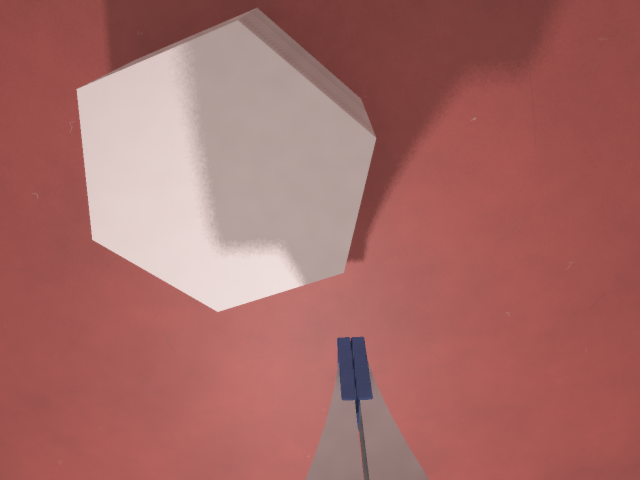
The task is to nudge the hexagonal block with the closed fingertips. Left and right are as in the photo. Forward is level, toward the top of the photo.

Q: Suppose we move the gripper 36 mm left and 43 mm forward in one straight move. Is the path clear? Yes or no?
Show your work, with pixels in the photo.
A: Path of the gripper's tip: (350, 352) to (246, 258)
Height above the table: 33 mm to 33 mm
After 35 mm, a finger hits the hexagonal block at (267, 295).
Answer: No

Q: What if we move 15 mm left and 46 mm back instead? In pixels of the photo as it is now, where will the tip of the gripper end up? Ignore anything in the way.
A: (311, 430)

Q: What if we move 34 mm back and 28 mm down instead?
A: (343, 361)

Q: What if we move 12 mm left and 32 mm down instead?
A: (317, 298)

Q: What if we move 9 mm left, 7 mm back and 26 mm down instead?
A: (325, 320)
